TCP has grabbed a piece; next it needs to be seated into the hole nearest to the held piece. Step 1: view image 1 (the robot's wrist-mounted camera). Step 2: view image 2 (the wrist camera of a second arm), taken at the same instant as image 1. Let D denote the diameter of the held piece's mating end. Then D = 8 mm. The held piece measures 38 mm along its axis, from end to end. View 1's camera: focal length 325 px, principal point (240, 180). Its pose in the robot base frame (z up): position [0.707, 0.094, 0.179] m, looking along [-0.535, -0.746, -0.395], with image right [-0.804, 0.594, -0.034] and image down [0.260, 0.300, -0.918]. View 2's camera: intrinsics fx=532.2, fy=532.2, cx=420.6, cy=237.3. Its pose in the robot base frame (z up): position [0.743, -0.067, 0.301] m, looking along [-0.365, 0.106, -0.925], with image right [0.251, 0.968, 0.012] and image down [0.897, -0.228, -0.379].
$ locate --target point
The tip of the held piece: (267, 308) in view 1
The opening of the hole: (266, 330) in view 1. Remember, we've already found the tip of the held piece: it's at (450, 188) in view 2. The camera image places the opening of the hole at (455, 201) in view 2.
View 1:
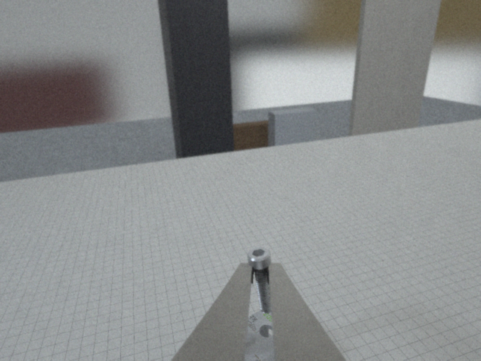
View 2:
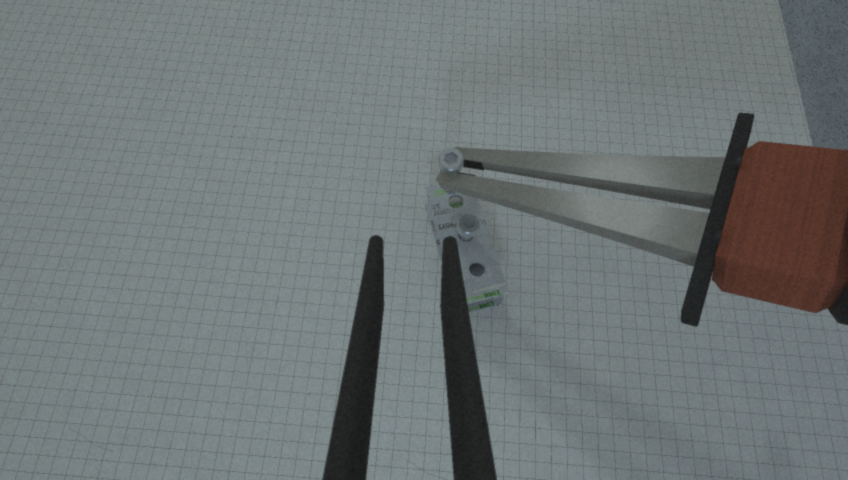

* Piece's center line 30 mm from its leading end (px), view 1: (260, 265)
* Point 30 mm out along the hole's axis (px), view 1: (266, 289)
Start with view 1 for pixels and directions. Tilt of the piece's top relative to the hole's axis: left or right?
Left
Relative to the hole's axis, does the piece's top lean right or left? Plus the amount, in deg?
Left, 7 degrees
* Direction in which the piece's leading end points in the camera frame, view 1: [0.15, 0.92, 0.37]
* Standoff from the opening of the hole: 12 mm
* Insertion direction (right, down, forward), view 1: [0.03, 0.92, 0.40]
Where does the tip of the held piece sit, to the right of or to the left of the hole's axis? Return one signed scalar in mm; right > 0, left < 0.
0
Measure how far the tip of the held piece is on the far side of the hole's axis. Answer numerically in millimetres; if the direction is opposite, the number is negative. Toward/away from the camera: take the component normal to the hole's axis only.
4
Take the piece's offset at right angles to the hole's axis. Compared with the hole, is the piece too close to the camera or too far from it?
Too far
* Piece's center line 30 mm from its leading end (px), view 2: (450, 165)
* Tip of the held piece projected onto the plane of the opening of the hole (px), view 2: (449, 198)
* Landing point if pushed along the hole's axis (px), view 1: (267, 324)
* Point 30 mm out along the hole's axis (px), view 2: (460, 175)
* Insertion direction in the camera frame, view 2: [-0.01, 0.38, 0.93]
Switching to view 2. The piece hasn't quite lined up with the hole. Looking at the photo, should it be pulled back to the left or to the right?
It should be pulled back to the right.
